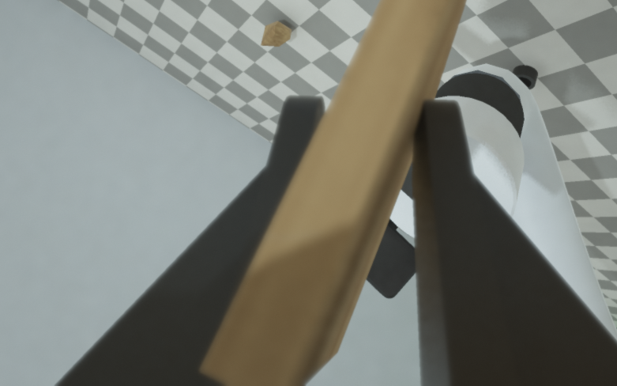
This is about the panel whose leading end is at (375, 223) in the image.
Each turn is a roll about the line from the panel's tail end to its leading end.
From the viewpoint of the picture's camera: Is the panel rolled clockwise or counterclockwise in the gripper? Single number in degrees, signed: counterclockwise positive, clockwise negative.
-19.8
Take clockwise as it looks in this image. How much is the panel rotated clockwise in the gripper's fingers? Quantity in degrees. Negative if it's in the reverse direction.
19.8
